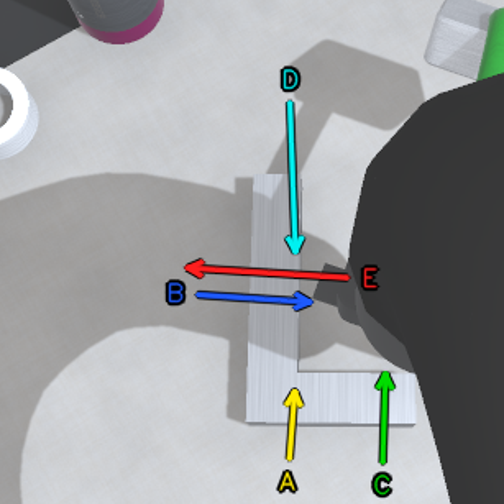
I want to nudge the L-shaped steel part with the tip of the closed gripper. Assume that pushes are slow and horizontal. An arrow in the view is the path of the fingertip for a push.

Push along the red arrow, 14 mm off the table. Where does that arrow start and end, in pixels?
From [347, 277] to [188, 267]

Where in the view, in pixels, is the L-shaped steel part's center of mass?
[300, 330]

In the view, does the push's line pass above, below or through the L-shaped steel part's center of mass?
Above it

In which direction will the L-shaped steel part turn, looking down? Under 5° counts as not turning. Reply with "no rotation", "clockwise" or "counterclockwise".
counterclockwise
